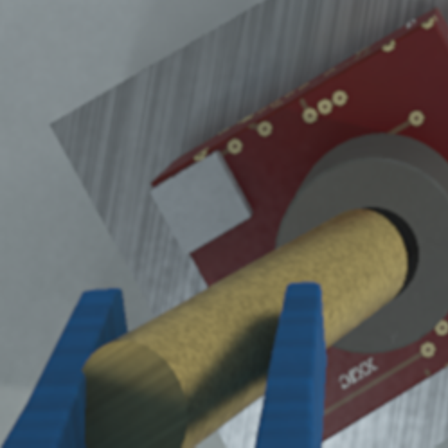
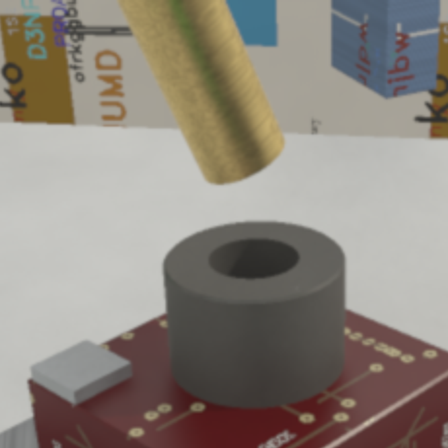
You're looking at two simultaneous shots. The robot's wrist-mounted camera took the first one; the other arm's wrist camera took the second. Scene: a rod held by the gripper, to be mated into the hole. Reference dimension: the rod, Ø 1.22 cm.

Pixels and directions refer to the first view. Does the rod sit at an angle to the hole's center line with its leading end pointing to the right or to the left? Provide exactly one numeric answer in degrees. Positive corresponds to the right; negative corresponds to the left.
+20
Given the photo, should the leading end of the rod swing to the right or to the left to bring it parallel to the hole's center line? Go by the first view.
Left
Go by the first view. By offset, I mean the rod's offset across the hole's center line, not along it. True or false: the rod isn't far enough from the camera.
True
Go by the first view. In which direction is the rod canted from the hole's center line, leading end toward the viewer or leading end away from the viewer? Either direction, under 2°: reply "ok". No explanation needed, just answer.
Toward
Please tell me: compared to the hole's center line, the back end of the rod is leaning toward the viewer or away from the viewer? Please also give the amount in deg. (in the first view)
8° away
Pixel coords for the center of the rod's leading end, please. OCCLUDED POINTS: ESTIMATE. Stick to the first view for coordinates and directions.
[361, 258]
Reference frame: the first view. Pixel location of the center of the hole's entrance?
[371, 255]
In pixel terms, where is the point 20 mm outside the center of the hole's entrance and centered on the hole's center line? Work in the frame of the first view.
[356, 304]
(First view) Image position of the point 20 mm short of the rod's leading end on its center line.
[278, 313]
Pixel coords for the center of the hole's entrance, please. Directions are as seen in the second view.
[253, 258]
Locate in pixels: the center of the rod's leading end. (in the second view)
[243, 157]
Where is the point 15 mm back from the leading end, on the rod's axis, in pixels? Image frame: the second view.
[198, 60]
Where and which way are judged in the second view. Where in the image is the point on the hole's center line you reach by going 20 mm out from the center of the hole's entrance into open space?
[248, 119]
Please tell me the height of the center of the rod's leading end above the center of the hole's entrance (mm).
13.5
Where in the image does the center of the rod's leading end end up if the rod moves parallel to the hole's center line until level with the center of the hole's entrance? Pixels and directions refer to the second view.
[246, 248]
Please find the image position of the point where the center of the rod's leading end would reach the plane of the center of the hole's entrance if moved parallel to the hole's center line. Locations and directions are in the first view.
[371, 229]
